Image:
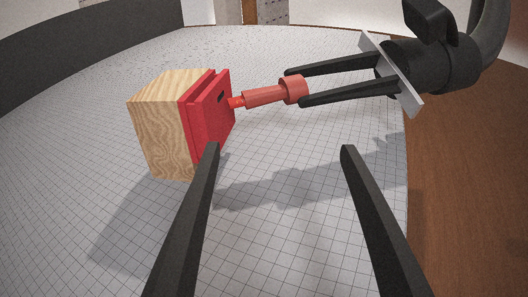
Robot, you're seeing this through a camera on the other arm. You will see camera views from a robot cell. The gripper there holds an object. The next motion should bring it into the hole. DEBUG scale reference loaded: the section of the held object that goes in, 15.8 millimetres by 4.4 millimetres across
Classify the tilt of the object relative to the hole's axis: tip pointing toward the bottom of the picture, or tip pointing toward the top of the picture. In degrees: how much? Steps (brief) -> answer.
Tip at (228, 103)
50 mm back along its center line: (287, 90)
If it were straight, that would be at (291, 105)
The difference has a component of 15.4 px toward the top of the picture
At about 1.26 px/mm, that's 15.4 / 1.26 = 12.2 mm
Its back end leans asin(12.2 / 50) = 14° that way, so its tip points toward the bottom of the picture
Final answer: down, 14°
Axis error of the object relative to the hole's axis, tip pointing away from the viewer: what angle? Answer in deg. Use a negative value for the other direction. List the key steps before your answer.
If it were straight, the object would be seen about 72° from end-on
It's seen about 93° from end-on
Its back end leans 93 - 72 = 21° away from the viewer, so its tip points toward the viewer
Final answer: -21
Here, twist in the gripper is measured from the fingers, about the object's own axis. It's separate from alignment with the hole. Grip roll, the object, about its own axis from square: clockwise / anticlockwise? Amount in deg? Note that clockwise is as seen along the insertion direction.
clockwise, 28°
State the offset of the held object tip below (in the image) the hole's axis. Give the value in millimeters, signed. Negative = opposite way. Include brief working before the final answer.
Tip at (228, 103), hole at (220, 96)
Gap along the axis ≈ 3.6 mm
Pushed straight in, it lands at (224, 103)
Its miss has a component of 7.4 px toward the bottom of the picture
Scale that way ≈ 1.27 px/mm
Offset = 7.4 / 1.27 = 5.8 mm
Final answer: 5.8
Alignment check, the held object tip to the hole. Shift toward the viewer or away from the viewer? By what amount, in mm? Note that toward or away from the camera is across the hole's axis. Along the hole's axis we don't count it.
Can't tell exactly from this view: probably between 13.0 mm toward and 3.0 mm toward. I'd look again from closer, or from another side.
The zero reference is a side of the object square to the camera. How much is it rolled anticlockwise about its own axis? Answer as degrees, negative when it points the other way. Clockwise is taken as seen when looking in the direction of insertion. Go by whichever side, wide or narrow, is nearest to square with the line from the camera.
22
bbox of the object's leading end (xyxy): [226, 98, 230, 109]
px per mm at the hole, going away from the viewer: 0.4
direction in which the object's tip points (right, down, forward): [-0.96, 0.24, -0.13]
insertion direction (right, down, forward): [-0.98, -0.05, 0.19]
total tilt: 25°
